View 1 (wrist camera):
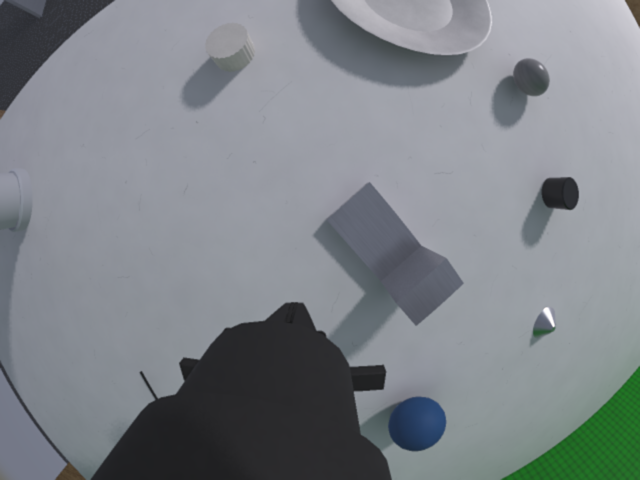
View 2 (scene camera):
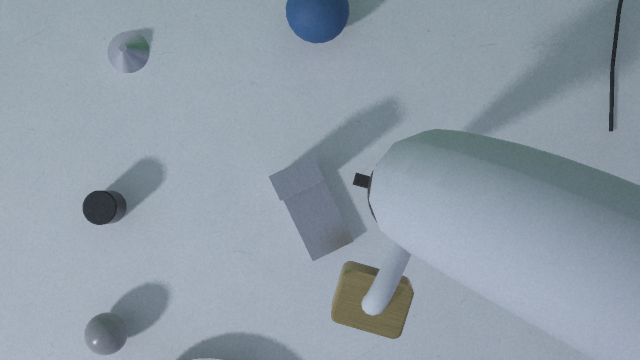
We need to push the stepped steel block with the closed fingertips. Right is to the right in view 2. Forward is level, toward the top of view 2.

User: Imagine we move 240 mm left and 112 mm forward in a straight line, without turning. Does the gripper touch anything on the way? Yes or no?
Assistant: Yes
